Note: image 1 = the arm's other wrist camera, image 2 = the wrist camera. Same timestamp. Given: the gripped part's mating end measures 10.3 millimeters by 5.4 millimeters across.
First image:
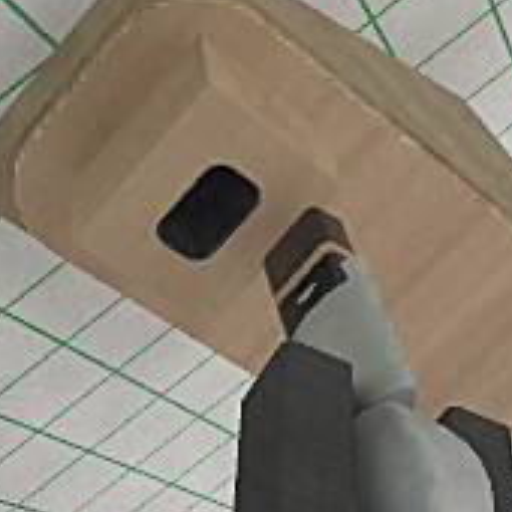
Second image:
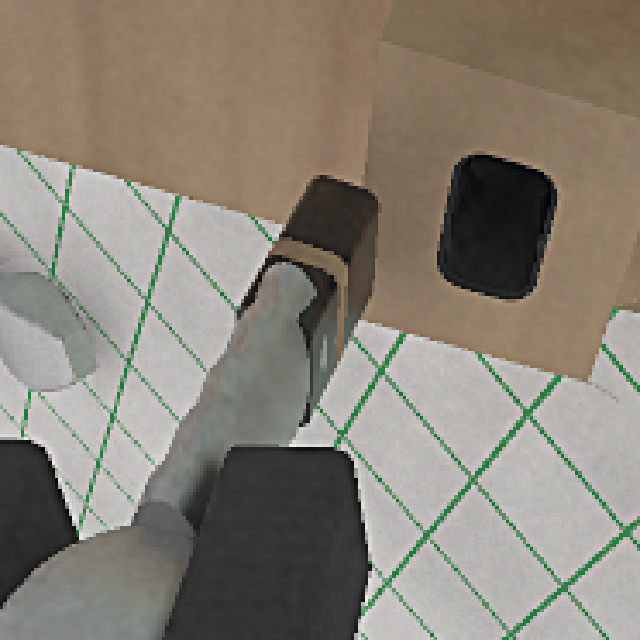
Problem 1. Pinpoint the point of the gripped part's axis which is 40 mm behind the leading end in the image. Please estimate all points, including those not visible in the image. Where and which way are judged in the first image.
[389, 479]
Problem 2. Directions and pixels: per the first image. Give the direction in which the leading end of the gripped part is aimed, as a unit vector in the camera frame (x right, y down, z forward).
[-0.27, -0.66, 0.71]
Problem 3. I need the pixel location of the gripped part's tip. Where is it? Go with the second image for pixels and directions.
[344, 236]
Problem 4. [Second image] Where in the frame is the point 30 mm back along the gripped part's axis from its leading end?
[187, 531]
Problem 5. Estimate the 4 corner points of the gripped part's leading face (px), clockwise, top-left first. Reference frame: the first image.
[311, 203], [343, 222], [292, 280], [259, 262]
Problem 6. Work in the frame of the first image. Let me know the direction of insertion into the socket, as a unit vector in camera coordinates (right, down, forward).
[-0.20, -0.61, 0.77]
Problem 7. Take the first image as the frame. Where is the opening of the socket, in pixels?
[208, 213]
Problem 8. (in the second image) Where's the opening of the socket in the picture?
[495, 230]
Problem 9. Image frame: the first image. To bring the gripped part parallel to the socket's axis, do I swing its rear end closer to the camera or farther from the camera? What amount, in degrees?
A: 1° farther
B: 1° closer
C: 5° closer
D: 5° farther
C
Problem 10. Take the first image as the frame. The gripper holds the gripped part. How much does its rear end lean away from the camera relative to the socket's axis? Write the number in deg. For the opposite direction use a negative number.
5
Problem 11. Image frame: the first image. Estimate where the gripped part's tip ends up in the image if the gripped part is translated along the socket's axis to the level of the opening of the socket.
[300, 240]
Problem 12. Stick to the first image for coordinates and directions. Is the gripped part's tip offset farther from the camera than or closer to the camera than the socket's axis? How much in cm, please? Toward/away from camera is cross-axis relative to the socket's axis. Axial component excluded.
farther, 0.6 cm
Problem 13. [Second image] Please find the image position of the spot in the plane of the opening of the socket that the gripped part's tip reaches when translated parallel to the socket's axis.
[345, 230]
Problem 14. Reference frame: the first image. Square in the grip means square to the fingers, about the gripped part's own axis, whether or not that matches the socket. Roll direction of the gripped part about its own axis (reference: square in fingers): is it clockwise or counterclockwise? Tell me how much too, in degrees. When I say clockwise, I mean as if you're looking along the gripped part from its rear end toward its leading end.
clockwise, 12°
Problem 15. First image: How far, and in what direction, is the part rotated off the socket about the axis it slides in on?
3 degrees counterclockwise
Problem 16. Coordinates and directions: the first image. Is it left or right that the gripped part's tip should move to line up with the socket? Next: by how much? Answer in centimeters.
left, 1.0 cm
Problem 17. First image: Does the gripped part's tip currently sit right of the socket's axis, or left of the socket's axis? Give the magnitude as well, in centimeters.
right, 1.0 cm
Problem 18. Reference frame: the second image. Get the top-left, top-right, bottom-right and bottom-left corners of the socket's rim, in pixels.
[462, 152], [557, 179], [525, 302], [439, 277]
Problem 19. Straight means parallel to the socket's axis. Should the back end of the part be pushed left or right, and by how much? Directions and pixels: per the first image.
Left, 4°
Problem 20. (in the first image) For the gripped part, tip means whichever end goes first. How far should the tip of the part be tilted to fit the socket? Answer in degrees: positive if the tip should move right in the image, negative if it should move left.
+4°
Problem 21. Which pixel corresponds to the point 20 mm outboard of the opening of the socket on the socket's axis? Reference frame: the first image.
[224, 309]
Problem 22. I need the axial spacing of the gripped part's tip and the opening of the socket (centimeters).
0.1 cm
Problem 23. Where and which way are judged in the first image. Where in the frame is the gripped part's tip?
[301, 242]
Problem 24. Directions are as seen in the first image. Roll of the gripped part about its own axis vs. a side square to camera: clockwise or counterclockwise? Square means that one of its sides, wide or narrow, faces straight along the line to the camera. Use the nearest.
counterclockwise
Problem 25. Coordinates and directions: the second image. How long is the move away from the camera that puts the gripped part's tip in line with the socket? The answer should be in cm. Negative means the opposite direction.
-0.5
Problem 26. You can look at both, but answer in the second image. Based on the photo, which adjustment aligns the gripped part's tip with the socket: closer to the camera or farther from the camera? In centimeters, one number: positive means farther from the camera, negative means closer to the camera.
-0.5
